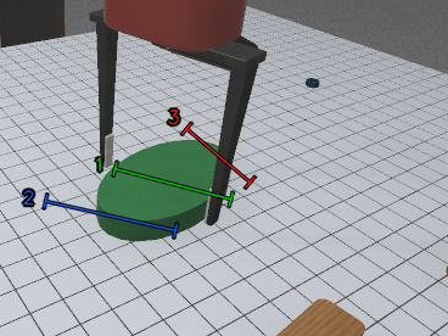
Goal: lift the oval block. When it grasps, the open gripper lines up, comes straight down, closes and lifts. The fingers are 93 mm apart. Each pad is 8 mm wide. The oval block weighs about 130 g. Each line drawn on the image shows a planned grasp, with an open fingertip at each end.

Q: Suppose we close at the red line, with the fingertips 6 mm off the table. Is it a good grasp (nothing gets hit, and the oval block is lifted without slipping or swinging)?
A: No.
